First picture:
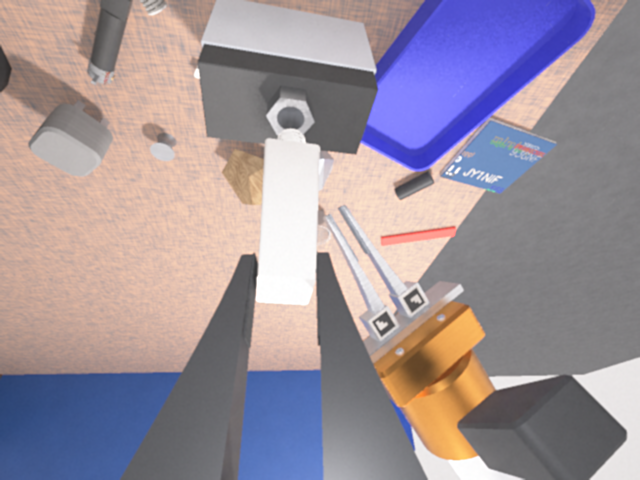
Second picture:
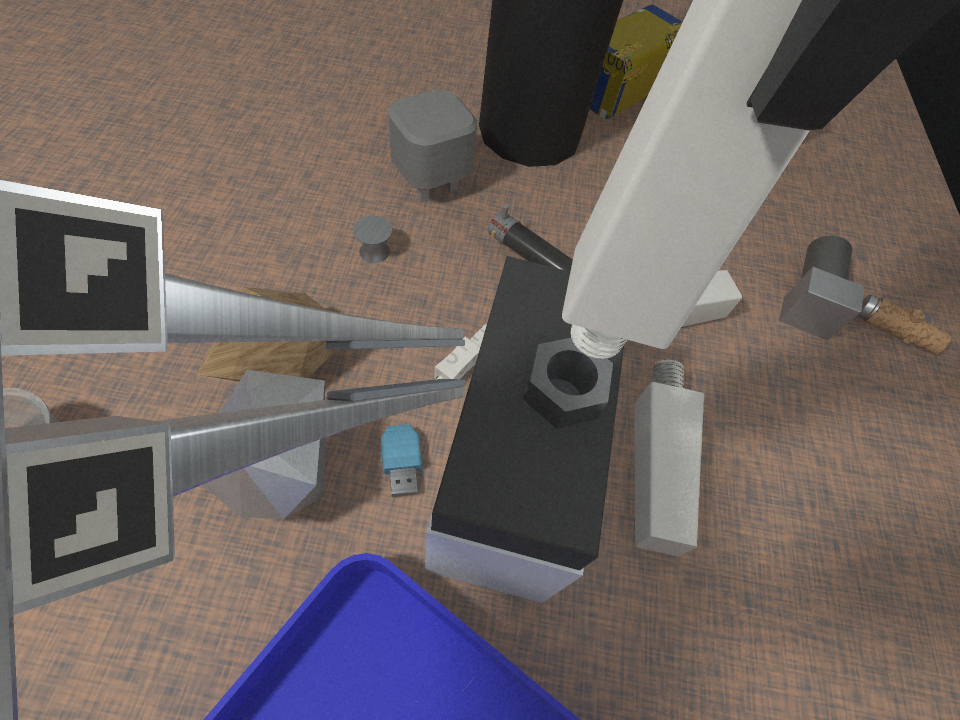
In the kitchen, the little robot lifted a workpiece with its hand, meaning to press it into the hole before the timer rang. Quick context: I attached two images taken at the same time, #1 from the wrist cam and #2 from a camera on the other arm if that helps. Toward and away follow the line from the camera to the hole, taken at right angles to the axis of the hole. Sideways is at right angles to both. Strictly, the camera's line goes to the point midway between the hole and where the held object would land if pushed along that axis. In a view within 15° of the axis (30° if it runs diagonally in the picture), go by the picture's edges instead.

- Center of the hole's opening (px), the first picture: [290, 118]
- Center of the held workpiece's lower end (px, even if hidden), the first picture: [291, 140]
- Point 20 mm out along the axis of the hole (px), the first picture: [290, 140]
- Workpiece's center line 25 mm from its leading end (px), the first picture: [290, 169]
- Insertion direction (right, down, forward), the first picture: [-0.04, -0.82, 0.58]
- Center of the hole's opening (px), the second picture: [572, 372]
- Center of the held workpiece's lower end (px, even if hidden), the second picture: [596, 337]
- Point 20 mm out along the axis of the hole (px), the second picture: [588, 338]
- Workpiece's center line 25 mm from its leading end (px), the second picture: [627, 281]
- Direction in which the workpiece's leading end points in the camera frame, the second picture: [-0.13, 0.52, 0.85]
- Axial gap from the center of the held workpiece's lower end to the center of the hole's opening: 22.3 mm
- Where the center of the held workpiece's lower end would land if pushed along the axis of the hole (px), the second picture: [577, 374]
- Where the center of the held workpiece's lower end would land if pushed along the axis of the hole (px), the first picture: [291, 116]

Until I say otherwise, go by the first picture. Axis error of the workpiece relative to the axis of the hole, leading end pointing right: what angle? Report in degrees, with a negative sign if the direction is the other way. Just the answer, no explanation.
1

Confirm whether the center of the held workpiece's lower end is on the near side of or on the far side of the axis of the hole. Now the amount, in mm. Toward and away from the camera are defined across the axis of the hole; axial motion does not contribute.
1.6 mm to the near side

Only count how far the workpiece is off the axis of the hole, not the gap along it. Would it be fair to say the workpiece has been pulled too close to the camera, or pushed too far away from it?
pulled

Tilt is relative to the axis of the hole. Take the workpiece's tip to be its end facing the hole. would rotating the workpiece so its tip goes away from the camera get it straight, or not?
no

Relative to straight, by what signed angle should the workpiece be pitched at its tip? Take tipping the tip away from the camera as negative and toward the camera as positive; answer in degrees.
+2°

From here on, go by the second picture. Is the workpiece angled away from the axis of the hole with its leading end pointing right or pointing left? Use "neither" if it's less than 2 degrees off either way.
neither
